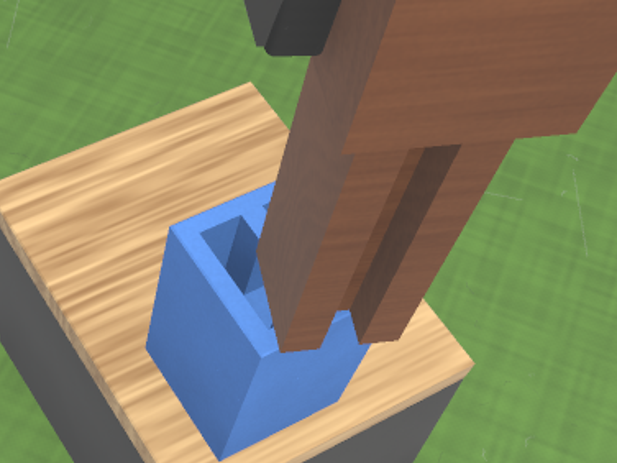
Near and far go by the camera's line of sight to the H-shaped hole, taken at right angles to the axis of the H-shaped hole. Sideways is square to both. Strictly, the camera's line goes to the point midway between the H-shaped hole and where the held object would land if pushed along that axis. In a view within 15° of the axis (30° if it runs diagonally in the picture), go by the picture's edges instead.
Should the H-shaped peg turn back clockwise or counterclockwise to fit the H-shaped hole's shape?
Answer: counterclockwise
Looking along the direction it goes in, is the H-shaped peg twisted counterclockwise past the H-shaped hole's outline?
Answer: No.
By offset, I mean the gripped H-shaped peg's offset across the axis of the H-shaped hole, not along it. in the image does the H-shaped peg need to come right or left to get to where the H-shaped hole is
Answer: left
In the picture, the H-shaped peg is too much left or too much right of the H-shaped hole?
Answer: Too much right
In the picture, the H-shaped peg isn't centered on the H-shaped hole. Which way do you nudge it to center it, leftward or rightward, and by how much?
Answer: Leftward, 9.6 mm
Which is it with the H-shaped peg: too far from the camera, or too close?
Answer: Too close to the camera, 6.5 mm.
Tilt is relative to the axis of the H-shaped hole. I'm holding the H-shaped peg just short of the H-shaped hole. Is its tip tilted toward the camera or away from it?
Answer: Away from the camera.
